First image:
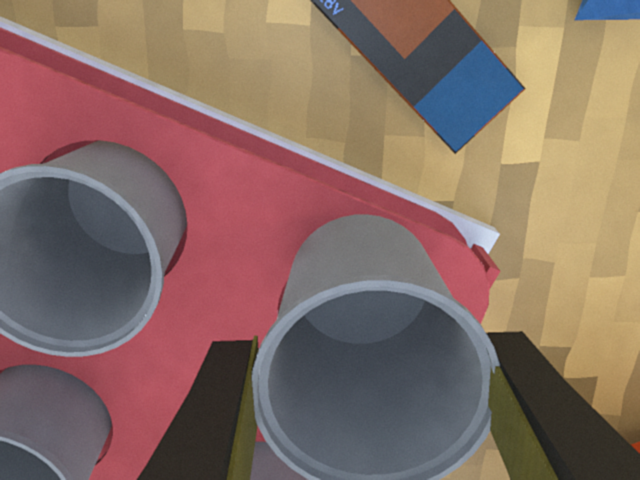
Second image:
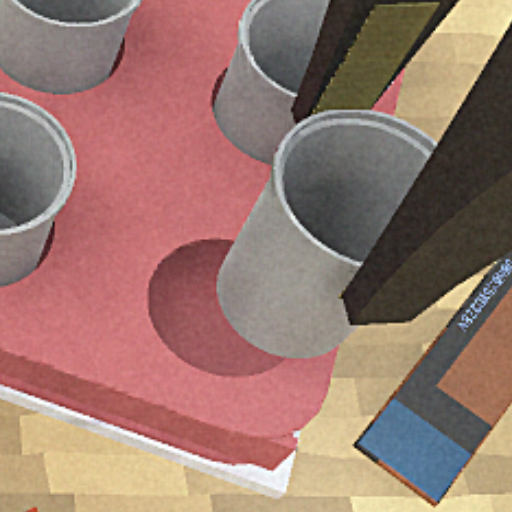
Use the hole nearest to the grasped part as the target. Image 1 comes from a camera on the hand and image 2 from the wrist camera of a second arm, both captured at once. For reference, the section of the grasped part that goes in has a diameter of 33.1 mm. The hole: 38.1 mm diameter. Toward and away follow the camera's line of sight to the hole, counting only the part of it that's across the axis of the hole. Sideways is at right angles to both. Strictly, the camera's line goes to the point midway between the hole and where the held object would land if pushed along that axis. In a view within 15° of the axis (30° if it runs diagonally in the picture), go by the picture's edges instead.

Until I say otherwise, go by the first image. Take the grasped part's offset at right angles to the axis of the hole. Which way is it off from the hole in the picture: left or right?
Right

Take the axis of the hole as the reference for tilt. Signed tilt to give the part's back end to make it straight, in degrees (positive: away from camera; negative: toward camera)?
+2°

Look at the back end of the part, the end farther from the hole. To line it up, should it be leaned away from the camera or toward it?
Away

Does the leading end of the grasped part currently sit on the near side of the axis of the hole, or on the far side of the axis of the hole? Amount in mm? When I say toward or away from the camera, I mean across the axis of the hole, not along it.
near side, 12 mm

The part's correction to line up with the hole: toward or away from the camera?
Away

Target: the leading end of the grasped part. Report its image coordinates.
[361, 282]

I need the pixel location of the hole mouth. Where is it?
[352, 315]

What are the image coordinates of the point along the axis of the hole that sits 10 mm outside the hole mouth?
[355, 335]

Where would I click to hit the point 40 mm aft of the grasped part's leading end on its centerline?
[373, 377]

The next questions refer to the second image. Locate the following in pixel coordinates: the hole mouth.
[224, 305]

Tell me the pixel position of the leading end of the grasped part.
[285, 296]

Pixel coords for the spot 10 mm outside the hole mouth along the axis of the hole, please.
[237, 286]

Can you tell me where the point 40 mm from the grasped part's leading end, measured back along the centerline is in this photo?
[360, 201]

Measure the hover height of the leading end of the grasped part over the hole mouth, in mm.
7 mm

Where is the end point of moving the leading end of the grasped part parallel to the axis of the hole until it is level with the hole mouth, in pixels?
[275, 309]

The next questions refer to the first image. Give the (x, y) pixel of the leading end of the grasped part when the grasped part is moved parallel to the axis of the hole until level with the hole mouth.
[358, 270]
